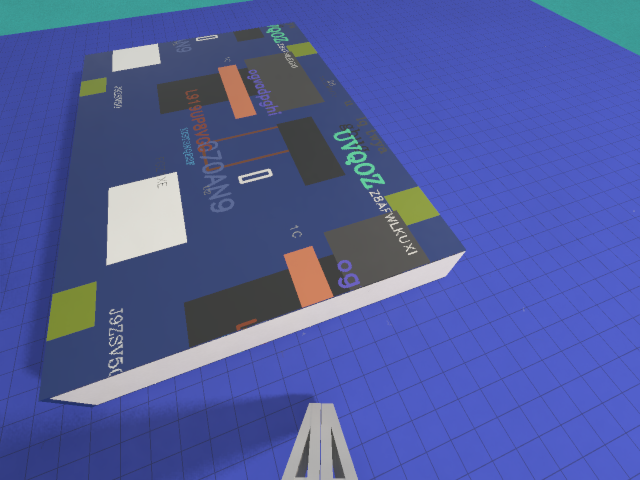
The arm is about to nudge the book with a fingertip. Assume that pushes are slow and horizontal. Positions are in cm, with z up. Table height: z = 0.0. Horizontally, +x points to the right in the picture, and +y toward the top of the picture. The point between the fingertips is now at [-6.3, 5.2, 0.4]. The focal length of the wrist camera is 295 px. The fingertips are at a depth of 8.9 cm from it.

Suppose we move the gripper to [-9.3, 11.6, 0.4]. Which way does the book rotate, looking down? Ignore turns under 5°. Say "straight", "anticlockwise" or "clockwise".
straight
